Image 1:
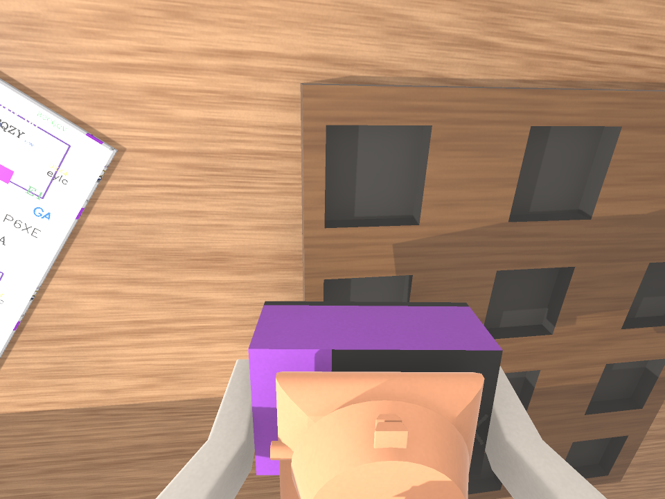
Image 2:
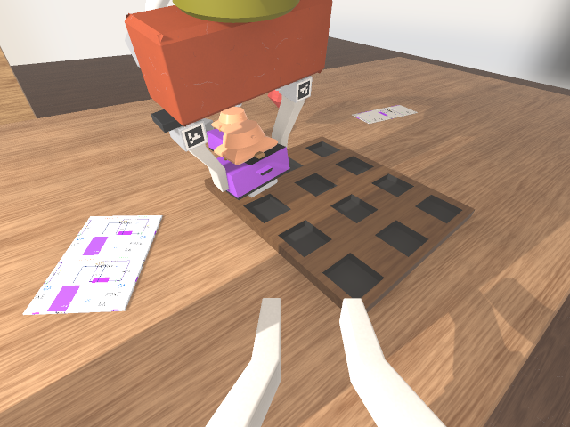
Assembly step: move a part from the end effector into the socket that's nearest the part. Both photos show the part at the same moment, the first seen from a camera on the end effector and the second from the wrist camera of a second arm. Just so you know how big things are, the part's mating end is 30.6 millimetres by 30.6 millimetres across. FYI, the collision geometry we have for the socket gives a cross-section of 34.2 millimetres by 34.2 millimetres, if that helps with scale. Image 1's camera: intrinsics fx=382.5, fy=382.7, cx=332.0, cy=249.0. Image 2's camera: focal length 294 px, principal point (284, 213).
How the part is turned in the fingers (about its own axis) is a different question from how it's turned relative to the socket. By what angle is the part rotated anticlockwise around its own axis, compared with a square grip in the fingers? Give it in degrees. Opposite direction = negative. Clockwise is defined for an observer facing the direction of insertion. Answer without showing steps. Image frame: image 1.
0.0

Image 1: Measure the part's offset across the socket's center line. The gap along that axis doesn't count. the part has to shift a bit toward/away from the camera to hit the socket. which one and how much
away, 9.8 mm

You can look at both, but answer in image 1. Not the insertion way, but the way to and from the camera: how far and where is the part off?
9.8 mm too close to the camera

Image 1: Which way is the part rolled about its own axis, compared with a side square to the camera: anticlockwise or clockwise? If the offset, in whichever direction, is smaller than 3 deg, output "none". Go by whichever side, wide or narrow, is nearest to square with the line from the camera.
clockwise

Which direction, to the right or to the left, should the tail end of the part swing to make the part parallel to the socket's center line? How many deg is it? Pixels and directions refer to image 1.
right, 4.8 deg

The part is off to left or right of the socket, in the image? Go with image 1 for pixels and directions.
Left

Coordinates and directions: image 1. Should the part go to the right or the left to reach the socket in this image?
The right

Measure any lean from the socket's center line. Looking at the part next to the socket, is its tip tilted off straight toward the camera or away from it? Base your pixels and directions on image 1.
Its tip is tilted off away from the camera.

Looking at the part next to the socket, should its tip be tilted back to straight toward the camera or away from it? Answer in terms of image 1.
Its tip should be tilted back toward the camera.

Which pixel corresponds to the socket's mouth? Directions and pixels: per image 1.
(366, 315)

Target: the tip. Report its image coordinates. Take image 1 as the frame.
(361, 344)

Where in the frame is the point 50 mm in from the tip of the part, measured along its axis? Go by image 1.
(382, 483)

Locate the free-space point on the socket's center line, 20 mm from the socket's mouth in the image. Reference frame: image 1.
(378, 348)

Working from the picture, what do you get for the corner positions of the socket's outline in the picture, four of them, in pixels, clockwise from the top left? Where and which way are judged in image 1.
(323, 279), (412, 274), (403, 346), (322, 352)

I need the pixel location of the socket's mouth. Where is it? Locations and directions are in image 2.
(267, 207)

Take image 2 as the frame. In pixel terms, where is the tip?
(255, 184)

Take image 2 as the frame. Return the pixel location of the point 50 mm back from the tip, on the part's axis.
(242, 135)

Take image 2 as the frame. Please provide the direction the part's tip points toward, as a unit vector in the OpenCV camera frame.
[0.15, 0.77, 0.62]

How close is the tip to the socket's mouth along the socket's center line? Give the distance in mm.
26.1 mm

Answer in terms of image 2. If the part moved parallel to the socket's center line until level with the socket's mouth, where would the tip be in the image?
(256, 206)

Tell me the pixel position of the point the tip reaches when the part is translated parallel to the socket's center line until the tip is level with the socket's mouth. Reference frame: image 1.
(347, 299)
